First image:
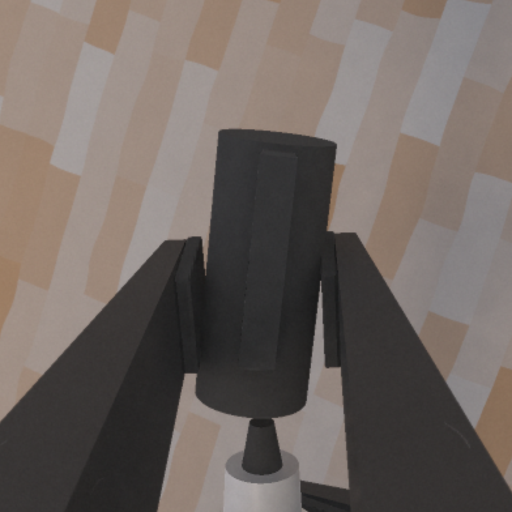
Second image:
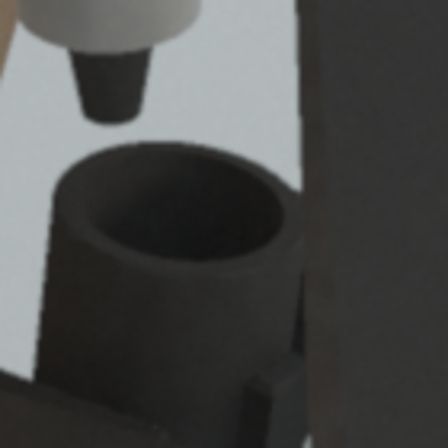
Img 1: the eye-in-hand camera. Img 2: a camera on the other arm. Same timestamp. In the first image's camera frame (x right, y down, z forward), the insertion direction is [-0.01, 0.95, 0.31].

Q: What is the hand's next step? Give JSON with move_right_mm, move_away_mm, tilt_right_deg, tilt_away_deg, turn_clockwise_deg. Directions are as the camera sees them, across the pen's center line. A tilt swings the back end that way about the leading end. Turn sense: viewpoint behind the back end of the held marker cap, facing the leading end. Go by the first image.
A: {"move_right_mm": 1.8, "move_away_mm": 4.8, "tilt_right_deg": -6, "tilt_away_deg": -4, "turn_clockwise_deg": 0}
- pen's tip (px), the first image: [261, 421]
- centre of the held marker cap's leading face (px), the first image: [250, 397]
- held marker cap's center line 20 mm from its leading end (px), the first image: [263, 280]
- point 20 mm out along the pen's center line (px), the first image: [260, 312]
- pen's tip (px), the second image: [111, 110]
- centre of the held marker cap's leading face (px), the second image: [181, 204]
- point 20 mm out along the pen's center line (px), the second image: [117, 346]
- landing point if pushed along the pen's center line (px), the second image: [180, 120]
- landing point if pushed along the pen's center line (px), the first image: [251, 434]
